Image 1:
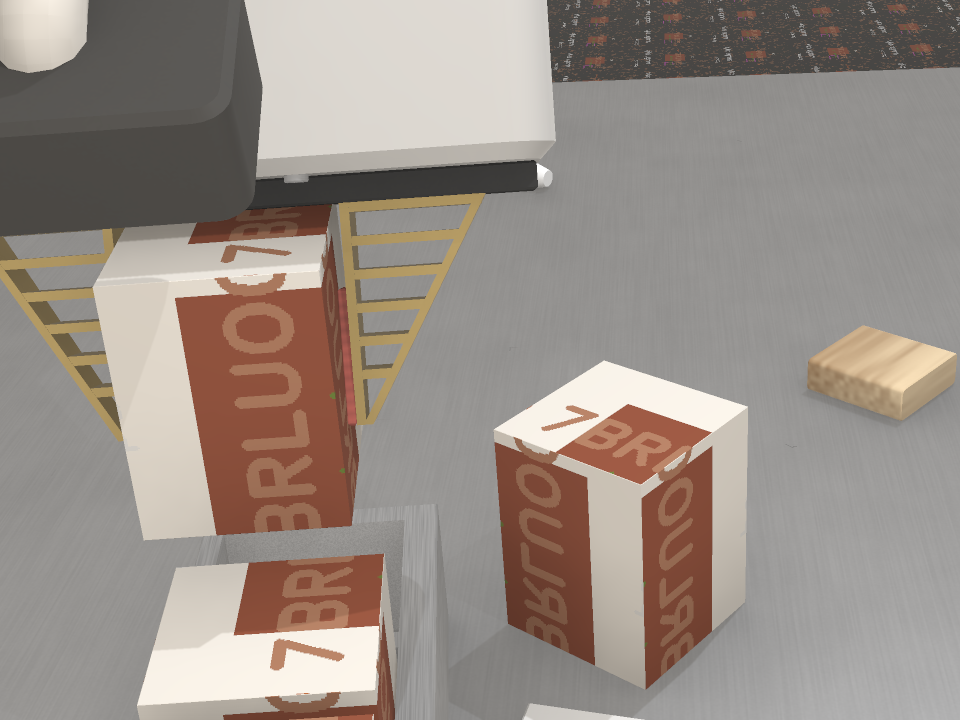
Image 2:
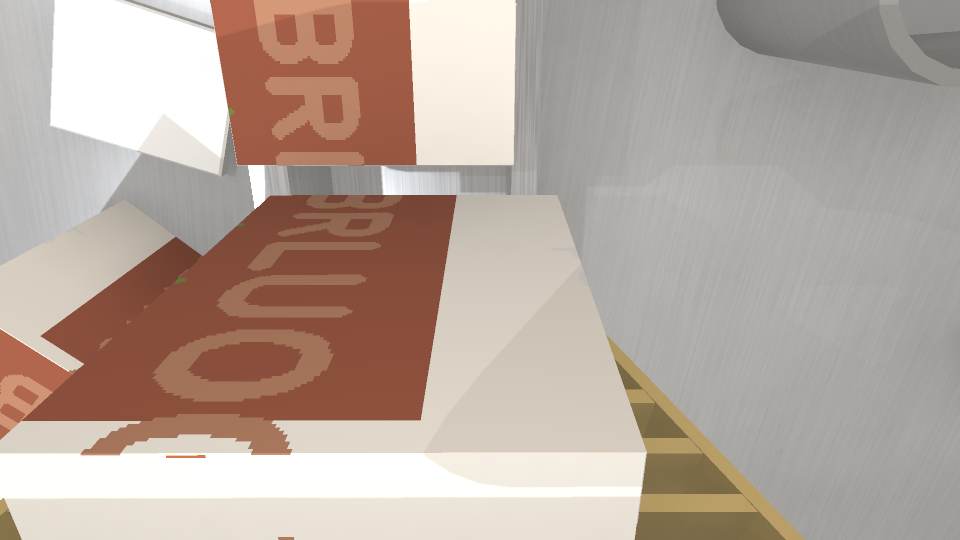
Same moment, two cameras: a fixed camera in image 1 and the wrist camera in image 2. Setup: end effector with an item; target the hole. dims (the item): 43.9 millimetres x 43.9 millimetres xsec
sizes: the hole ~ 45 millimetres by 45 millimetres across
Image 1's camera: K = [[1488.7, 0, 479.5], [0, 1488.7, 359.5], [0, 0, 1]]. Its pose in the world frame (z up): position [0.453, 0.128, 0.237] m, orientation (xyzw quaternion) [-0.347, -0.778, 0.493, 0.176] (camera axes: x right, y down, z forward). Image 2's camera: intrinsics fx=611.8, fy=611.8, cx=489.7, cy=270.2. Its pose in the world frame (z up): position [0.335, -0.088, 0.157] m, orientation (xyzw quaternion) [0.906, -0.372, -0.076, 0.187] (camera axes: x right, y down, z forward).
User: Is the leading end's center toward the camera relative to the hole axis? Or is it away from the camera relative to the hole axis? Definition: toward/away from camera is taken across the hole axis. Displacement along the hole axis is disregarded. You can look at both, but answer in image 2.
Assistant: Toward
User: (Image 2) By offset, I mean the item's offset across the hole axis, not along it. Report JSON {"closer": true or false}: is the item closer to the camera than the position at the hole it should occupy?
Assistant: {"closer": true}
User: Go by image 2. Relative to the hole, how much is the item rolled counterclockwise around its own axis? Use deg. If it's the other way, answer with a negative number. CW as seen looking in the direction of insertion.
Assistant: 0.0
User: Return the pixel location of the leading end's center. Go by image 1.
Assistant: [259, 479]
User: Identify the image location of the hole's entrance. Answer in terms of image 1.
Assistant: [306, 579]
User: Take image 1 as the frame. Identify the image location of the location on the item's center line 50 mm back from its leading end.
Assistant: [227, 273]
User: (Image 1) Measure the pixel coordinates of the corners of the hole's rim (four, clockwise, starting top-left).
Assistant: [223, 532], [404, 519], [399, 631], [196, 645]
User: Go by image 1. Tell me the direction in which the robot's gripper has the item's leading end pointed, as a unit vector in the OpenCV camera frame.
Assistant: [0.07, 0.89, 0.44]
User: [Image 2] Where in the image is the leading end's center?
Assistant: [420, 321]
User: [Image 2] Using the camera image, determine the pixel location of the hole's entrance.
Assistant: [405, 269]
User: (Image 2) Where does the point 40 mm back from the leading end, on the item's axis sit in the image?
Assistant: [383, 499]
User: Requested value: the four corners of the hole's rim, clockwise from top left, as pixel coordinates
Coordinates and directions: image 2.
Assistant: [286, 165], [511, 165], [508, 359], [312, 359]
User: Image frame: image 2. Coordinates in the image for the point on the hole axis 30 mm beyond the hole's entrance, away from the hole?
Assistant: [382, 338]
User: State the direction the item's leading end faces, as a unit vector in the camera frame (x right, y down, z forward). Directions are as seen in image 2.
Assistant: [0.00, -0.41, 0.91]
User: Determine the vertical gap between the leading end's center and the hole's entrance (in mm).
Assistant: 29.8 mm
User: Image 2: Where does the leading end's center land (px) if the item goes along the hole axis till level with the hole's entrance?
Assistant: [435, 254]
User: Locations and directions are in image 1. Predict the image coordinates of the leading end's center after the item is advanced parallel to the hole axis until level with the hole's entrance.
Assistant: [277, 589]
